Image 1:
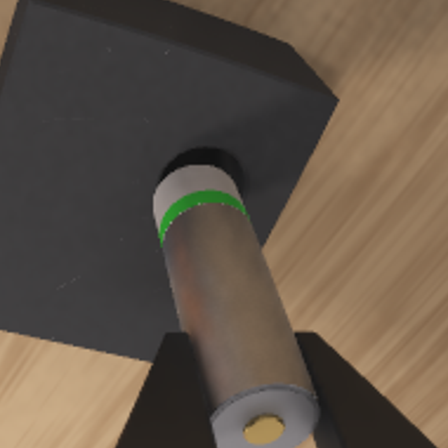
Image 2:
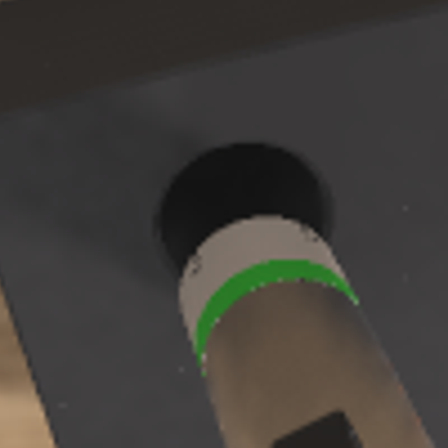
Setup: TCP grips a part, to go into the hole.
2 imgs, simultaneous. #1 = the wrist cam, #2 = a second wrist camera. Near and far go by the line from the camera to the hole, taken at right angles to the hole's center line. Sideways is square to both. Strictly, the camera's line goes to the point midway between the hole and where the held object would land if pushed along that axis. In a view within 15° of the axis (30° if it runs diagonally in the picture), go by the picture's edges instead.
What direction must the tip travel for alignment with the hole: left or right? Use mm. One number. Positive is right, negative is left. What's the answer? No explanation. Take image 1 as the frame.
3.0
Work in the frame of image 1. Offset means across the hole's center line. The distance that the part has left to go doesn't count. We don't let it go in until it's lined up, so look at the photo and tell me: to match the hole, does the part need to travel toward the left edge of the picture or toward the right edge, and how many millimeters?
Toward the right edge, 3.0 mm
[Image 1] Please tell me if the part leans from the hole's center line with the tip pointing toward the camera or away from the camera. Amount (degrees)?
toward, 3 degrees
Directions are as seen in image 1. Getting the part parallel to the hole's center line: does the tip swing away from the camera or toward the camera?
away
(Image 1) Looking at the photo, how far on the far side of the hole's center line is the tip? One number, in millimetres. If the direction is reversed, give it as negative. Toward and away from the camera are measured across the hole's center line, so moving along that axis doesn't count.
-3.4
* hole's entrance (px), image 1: (203, 188)
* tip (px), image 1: (195, 200)
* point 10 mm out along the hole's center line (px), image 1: (211, 208)
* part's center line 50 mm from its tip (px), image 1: (240, 345)
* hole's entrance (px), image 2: (244, 222)
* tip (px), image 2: (258, 288)
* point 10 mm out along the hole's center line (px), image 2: (257, 259)
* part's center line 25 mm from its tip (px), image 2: (304, 394)
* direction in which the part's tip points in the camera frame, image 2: [-0.04, -0.59, 0.81]
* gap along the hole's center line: 9.6 mm
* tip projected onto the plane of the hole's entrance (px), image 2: (246, 251)
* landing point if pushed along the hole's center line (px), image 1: (188, 181)
